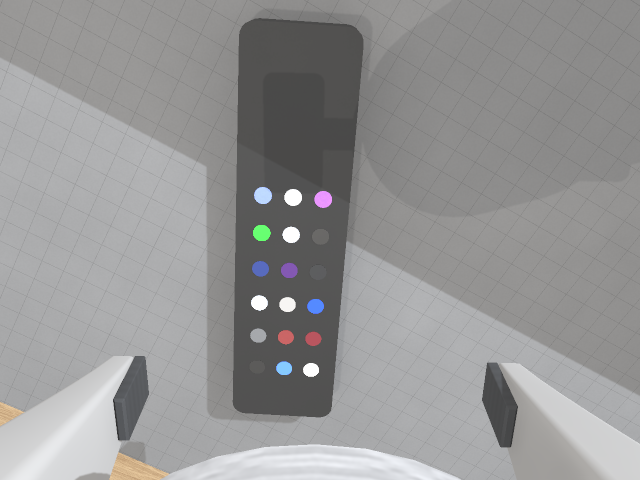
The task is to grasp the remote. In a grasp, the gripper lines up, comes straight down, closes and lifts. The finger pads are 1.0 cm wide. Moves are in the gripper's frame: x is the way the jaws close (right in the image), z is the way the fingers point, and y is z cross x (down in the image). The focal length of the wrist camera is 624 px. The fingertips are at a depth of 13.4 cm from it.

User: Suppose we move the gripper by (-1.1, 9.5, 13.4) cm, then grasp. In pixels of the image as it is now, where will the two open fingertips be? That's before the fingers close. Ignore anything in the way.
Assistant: (215, 382) and (368, 384)

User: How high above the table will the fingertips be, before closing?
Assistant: 0.8 cm

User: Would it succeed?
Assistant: Yes.

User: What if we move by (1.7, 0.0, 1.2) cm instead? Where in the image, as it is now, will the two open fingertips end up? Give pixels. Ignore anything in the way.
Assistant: (234, 346) and (544, 352)
